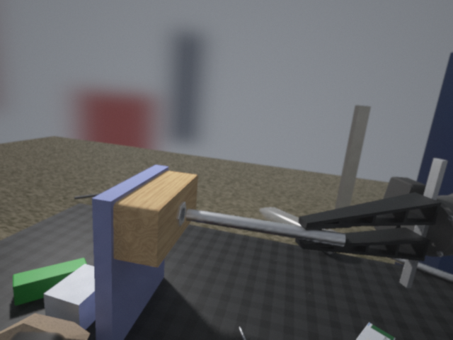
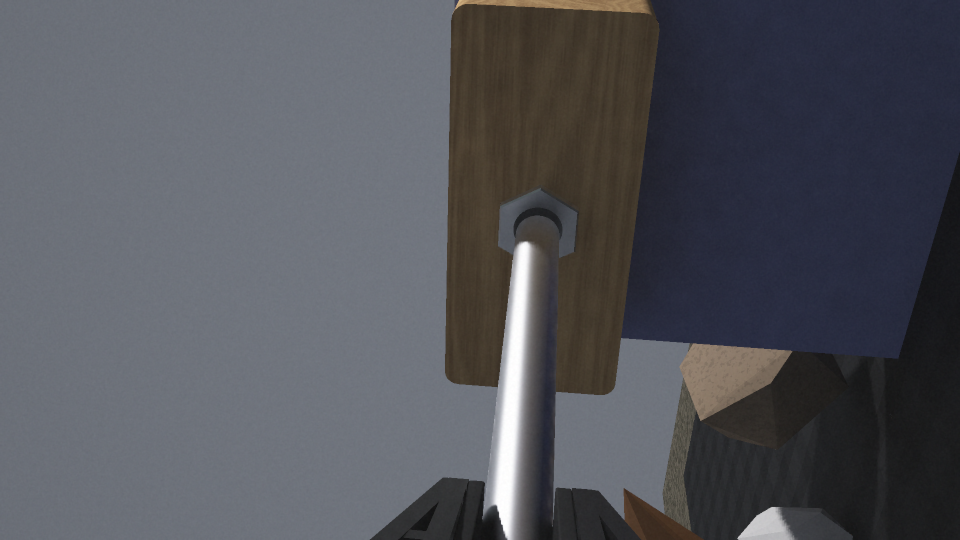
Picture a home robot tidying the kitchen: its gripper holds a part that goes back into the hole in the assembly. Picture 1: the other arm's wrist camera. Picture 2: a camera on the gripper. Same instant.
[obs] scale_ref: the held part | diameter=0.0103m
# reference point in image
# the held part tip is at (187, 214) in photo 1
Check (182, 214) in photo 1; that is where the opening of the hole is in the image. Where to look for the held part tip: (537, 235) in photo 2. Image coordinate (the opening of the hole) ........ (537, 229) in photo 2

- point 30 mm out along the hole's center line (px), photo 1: (216, 219)
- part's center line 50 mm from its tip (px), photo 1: (245, 223)
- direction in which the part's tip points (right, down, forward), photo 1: [-0.98, -0.13, 0.16]
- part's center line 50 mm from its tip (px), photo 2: (529, 353)
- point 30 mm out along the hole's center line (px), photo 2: (533, 292)
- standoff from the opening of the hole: 4.0 mm
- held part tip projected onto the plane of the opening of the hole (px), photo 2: (538, 227)
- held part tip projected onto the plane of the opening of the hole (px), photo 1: (183, 213)
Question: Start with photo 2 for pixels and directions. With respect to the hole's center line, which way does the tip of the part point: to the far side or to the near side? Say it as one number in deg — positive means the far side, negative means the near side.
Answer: 0
